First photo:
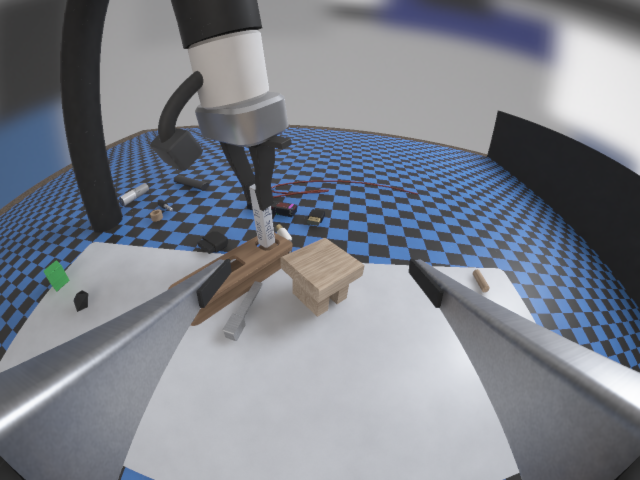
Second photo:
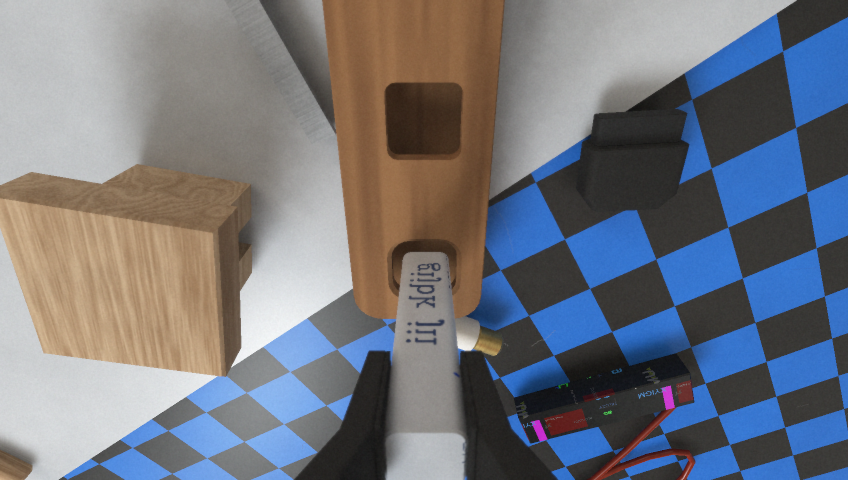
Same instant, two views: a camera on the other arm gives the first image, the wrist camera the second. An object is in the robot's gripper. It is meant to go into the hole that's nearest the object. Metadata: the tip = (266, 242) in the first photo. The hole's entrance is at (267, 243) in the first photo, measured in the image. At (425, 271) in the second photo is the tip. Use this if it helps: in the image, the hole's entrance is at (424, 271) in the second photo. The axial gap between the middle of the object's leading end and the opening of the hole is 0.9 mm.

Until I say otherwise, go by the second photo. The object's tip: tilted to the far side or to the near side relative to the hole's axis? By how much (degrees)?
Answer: 5° to the far side

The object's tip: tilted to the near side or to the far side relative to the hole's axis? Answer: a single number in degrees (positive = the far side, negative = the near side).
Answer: 5

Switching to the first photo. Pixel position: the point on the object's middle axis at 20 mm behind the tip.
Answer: (264, 229)

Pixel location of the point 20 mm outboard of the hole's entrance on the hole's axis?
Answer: (266, 229)

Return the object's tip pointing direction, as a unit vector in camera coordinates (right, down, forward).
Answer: [0.00, 0.78, 0.63]

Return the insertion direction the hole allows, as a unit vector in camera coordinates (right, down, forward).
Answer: [-0.06, 0.82, 0.57]

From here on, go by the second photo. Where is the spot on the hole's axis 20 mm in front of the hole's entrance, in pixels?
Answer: (424, 305)

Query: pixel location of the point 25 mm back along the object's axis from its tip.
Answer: (425, 310)

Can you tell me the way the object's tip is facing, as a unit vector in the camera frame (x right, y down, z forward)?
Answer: [0.00, -0.41, 0.91]

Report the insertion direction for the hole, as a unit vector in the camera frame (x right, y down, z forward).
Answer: [0.00, -0.49, 0.87]

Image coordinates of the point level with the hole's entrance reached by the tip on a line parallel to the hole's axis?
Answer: (425, 270)

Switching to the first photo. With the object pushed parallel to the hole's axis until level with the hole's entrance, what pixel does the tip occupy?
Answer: (266, 243)

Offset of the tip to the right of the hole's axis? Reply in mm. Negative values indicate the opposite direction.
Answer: -0.6
